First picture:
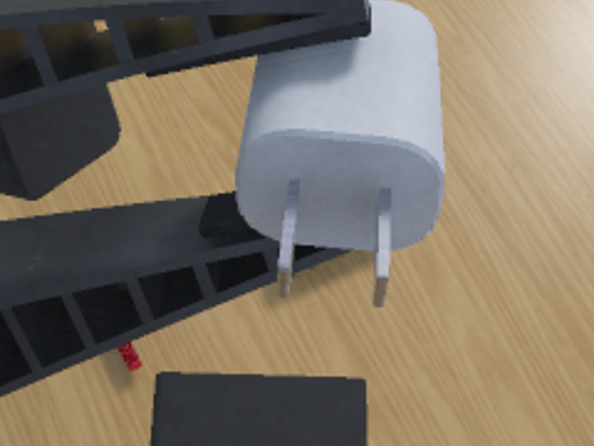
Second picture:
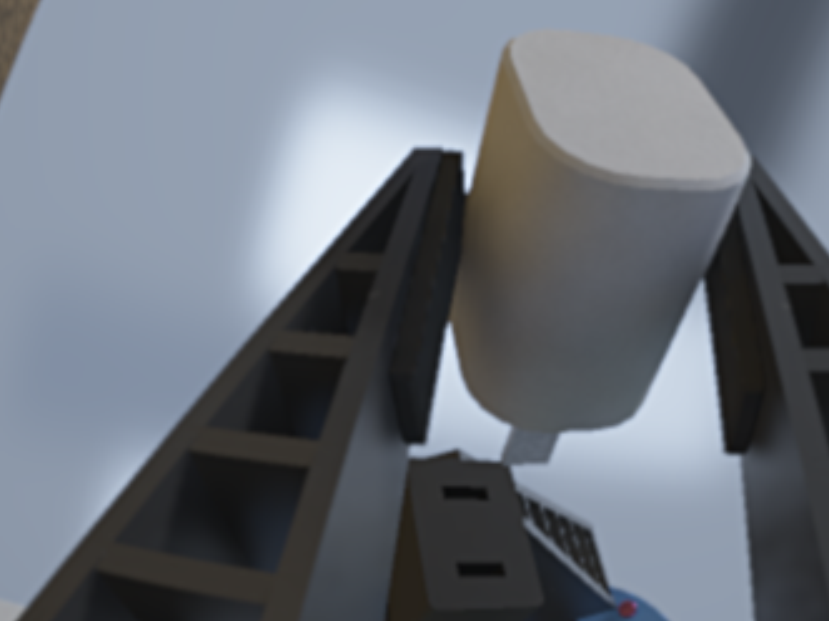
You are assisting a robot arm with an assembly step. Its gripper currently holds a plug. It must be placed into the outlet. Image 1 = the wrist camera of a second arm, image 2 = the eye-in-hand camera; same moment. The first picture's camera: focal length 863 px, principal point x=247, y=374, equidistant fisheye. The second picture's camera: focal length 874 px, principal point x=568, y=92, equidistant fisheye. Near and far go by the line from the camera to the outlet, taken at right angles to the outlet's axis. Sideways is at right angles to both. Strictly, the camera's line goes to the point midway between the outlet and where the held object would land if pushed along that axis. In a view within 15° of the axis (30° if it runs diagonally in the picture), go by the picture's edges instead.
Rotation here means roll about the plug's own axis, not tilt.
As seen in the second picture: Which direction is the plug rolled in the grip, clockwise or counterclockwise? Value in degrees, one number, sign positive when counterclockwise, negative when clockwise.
16
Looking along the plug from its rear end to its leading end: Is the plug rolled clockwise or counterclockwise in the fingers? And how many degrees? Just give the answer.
counterclockwise, 16°
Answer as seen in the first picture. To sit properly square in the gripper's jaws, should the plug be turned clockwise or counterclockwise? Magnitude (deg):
counterclockwise, 16°
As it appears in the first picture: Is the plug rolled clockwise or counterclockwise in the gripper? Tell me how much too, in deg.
clockwise, 16°
